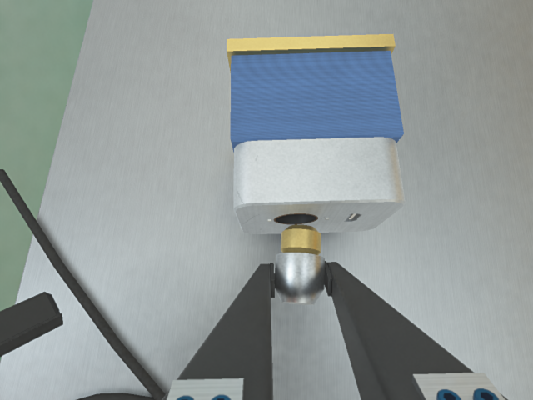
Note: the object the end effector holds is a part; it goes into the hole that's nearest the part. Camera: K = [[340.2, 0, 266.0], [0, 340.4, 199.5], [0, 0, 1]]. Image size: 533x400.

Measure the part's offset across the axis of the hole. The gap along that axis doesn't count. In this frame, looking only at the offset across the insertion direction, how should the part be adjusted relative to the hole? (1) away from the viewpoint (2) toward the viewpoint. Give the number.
2
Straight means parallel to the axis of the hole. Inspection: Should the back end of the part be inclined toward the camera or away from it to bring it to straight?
The back end should be inclined 3° away from the camera.
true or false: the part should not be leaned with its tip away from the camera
true
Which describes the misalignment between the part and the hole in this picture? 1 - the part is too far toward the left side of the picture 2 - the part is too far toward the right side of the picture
2
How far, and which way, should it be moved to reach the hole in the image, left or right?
3 mm left
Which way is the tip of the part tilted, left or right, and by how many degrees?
Right, 6 degrees
